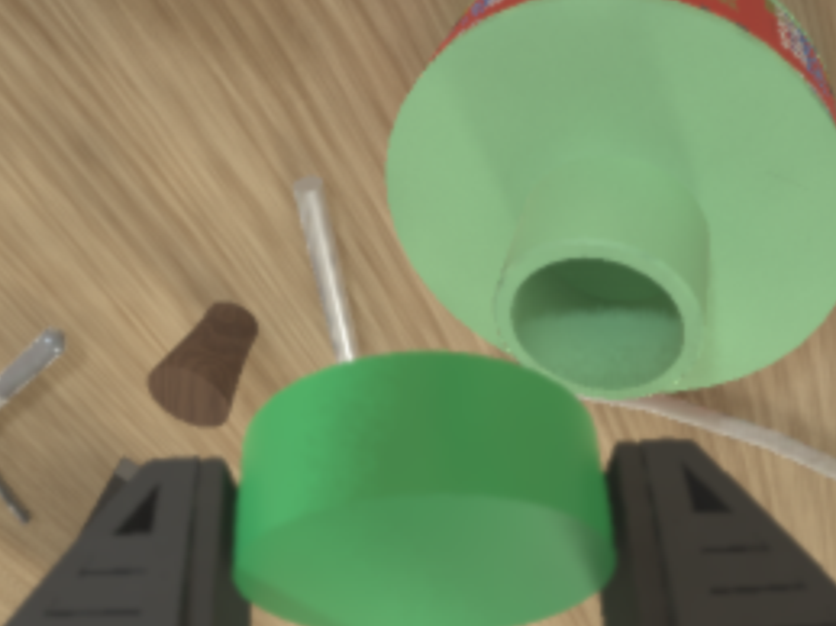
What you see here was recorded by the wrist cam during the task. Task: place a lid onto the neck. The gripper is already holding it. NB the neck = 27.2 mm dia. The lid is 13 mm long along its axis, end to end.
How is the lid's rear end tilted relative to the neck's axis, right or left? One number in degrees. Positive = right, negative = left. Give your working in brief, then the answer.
Leading end at [420, 456]
10 mm back along its center line: [423, 554]
If it were straight, that would be at [387, 544]
The difference has a component of 36.7 px right
At about 11.36 px/mm, that's 36.7 / 11.36 = 3.2 mm
Its rear end leans asin(3.2 / 10) = 19° that way, so its leading end points left
Answer: +19

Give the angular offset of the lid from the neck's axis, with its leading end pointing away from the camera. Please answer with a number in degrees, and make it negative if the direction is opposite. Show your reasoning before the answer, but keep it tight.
If it were straight, the lid would be seen about 55° from end-on
It's seen about 60° from end-on
Its rear end leans 60 - 55 = 5° away from the camera, so its leading end points towards the camera
Answer: -5

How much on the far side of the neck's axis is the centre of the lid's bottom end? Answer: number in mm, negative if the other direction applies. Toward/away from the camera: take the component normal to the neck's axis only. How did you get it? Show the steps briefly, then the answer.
Leading end at [420, 456], neck at [596, 328]
Gap along the axis ≈ 32.6 mm
Pushed straight on, it lands at [497, 247]
Its miss has a component of 49.3 px towards the camera
Scale that way ≈ 6.09 px/mm
Offset = 49.3 / 6.09 = 8.1 mm
Answer: -8.1

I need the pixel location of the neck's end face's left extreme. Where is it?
[497, 298]

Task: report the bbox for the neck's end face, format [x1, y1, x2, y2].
[496, 245, 699, 399]

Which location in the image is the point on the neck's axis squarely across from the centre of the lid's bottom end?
[547, 543]

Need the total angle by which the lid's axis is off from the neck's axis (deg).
19
